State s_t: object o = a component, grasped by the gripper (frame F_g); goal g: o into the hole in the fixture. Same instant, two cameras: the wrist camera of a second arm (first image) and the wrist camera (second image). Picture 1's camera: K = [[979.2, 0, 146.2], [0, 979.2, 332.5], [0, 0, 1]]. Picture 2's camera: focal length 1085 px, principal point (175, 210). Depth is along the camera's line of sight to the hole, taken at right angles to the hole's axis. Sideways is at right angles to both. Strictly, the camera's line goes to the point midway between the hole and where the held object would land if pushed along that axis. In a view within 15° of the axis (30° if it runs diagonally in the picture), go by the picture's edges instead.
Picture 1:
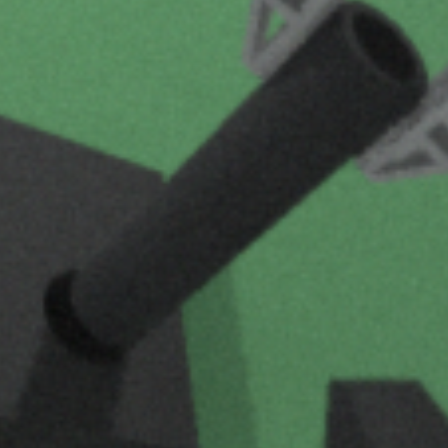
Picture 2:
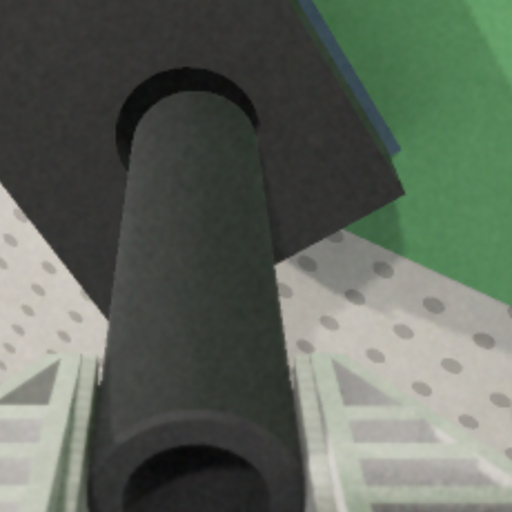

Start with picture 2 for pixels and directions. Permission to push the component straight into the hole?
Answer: Yes. It's lined up and straight, so guide it straight in.
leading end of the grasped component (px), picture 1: (110, 305)
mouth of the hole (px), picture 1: (91, 316)
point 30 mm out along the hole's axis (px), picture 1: (162, 249)
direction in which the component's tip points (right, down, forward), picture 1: [-0.54, 0.47, 0.70]
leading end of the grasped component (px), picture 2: (194, 150)
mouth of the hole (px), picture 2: (187, 137)
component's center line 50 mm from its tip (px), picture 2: (195, 299)
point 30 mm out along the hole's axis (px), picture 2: (187, 210)
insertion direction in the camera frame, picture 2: [0.02, -0.43, 0.90]
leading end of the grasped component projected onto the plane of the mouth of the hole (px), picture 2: (194, 135)
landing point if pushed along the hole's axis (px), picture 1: (96, 319)
